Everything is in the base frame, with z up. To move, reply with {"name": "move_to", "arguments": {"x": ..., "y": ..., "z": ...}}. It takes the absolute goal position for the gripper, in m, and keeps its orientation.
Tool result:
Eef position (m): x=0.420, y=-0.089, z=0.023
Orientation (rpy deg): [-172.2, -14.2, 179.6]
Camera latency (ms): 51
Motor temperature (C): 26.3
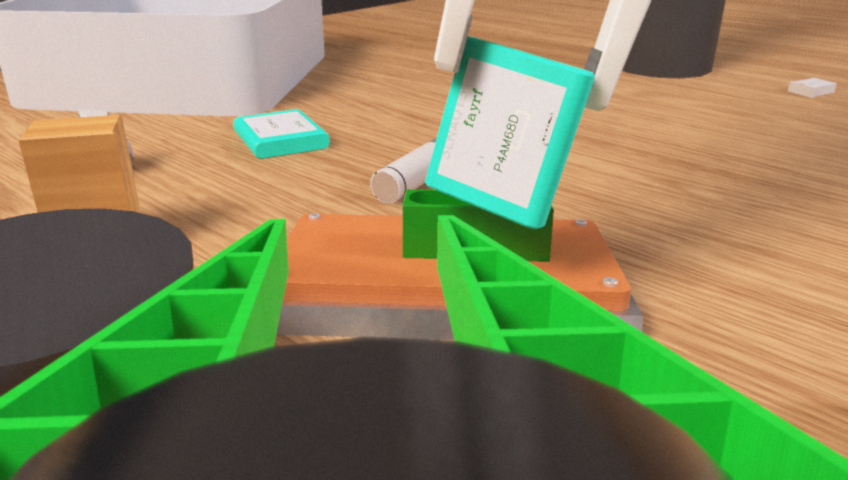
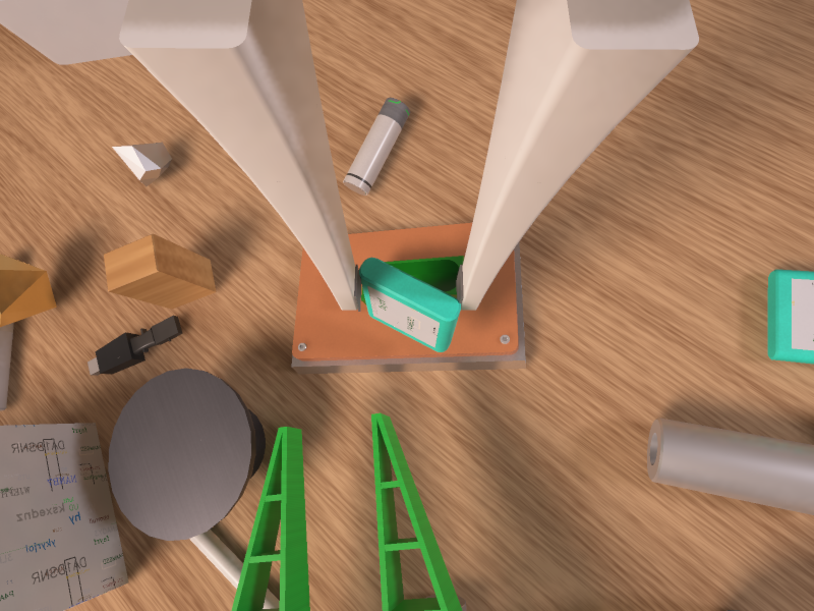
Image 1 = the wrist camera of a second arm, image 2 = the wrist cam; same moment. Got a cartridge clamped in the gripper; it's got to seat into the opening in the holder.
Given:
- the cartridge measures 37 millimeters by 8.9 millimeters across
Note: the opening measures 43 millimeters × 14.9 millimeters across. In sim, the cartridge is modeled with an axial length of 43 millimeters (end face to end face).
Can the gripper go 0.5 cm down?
{"name": "move_to", "arguments": {"x": 0.420, "y": -0.089, "z": 0.018}}

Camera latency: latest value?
51 ms
